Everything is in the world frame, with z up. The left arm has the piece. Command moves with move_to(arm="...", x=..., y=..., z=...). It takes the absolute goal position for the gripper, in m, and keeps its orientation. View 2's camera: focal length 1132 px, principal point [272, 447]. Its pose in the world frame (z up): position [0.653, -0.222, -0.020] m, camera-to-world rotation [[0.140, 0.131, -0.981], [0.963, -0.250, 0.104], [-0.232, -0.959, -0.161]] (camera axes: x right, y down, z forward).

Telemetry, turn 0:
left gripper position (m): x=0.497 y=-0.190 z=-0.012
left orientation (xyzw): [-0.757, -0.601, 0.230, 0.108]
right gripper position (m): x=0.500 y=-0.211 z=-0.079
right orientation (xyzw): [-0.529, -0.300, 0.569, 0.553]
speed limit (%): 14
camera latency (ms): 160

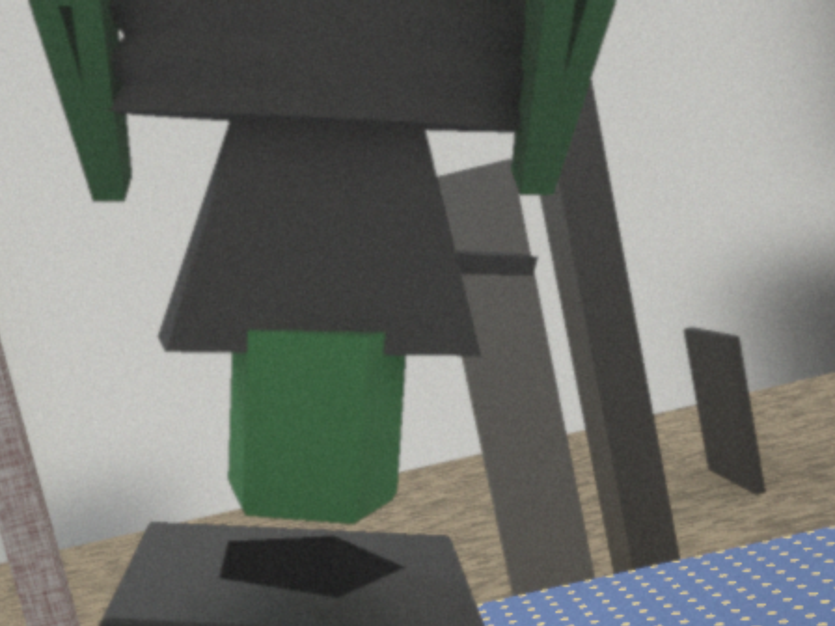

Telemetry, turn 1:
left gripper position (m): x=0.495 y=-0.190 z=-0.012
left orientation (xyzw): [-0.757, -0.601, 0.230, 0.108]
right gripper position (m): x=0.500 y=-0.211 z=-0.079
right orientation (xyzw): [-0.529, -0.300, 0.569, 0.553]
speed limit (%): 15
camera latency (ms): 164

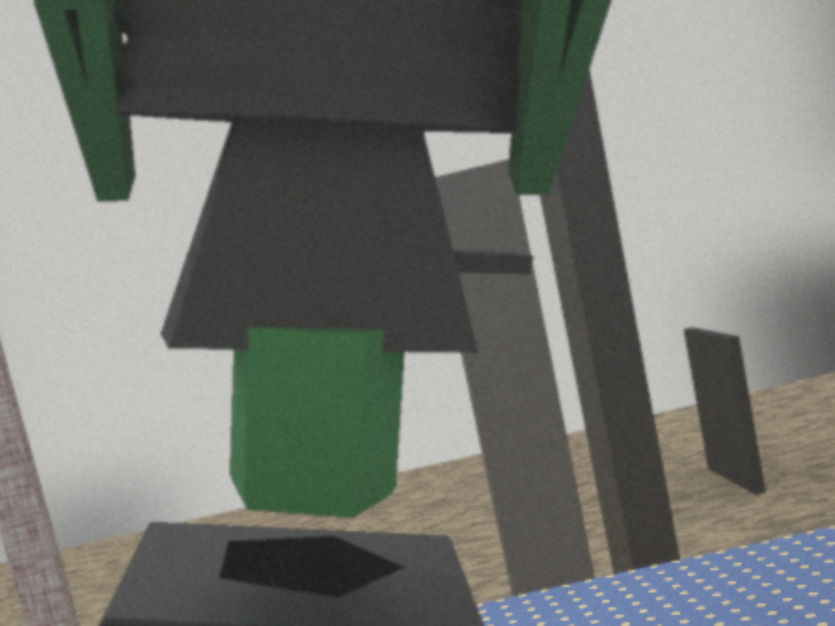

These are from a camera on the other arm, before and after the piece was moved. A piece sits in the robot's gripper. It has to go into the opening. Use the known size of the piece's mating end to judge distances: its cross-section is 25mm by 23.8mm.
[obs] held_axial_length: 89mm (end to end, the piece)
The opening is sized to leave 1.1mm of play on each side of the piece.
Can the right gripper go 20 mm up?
move_to(arm="right", x=0.500, y=-0.211, z=-0.059)
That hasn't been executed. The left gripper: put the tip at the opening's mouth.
move_to(arm="left", x=0.498, y=-0.193, z=-0.021)
